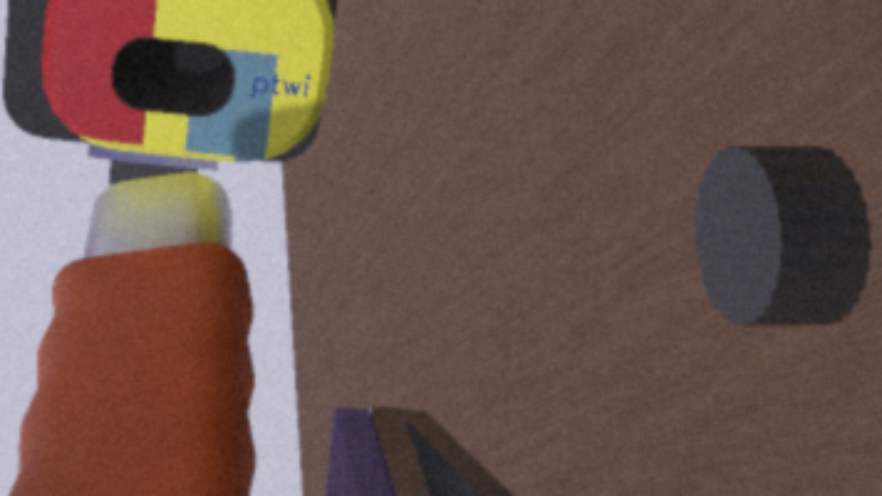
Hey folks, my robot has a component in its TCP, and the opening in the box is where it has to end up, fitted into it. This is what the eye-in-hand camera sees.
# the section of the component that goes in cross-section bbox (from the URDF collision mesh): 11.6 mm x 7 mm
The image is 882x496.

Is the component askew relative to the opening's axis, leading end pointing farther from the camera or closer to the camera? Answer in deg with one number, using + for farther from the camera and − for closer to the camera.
-5

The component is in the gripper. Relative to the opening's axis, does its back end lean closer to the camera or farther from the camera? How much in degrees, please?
5° farther

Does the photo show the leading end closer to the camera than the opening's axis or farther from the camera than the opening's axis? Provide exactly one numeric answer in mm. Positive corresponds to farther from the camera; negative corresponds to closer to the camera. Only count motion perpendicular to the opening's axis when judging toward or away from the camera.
3.0

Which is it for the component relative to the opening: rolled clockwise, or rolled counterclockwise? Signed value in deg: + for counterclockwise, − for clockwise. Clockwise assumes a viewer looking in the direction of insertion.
16

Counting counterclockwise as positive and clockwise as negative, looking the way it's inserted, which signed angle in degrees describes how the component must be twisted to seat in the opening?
-16°

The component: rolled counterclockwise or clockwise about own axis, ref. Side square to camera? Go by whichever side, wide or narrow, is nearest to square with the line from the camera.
Counterclockwise
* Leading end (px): [162, 212]
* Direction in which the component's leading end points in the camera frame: [0.09, -0.39, 0.92]
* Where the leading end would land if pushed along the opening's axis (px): [171, 104]
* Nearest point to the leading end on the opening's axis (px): [163, 179]
